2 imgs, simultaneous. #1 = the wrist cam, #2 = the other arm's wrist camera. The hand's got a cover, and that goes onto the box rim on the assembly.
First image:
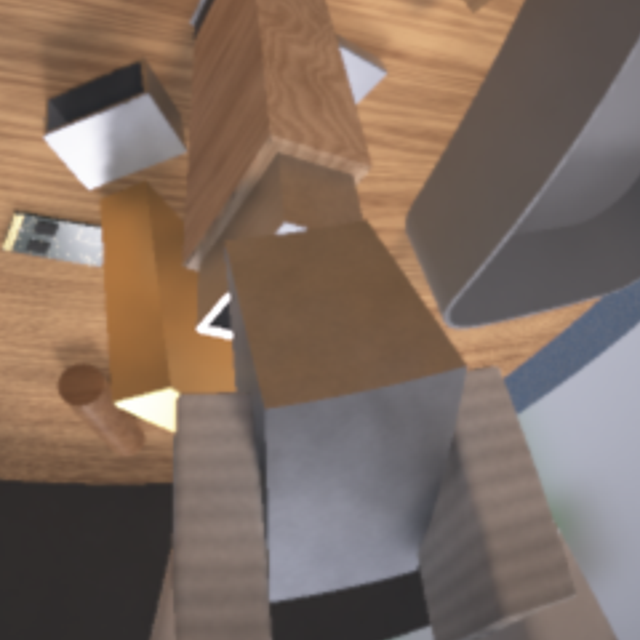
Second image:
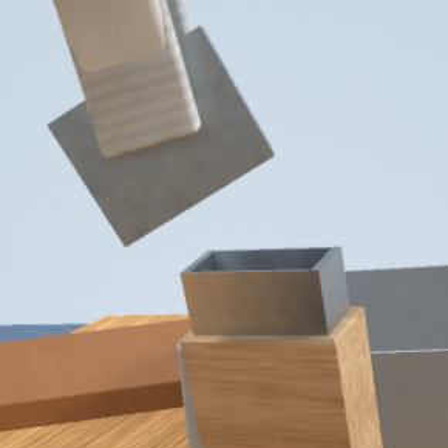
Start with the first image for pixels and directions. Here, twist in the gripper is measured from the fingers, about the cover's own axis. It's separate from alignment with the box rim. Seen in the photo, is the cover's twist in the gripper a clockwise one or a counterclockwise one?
It's a counterclockwise twist.

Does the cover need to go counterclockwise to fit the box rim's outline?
No

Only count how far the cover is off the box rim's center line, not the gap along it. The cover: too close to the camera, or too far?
Too close

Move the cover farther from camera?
Yes

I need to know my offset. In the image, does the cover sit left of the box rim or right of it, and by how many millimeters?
Right of it, 2.8 mm

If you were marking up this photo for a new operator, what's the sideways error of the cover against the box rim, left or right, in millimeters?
Right, 2.8 mm

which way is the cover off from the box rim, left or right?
right

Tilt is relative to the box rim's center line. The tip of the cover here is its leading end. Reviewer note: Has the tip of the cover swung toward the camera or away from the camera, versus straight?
The tip has swung 21° away from the camera.

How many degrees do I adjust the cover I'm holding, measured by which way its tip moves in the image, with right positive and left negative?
9°
